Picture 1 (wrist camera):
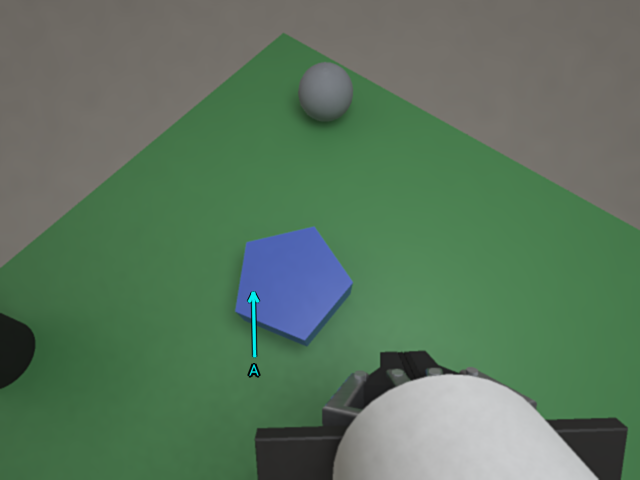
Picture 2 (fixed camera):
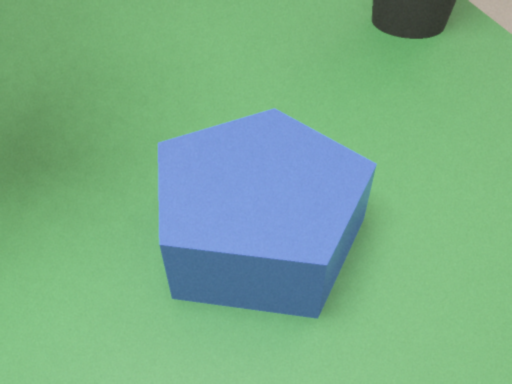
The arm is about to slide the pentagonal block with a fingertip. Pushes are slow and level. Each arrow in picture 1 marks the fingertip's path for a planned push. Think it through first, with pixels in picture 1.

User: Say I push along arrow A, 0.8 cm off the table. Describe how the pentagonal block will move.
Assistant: Center of mass: (292, 284)
Path: (254, 356) to (253, 293)
Looking along the push, its line passes 3.1 cm left of the center of mass.
Pushing on the left turns it clockwise.
Answer: It slides, and turns clockwise by about 20° (seen from above).
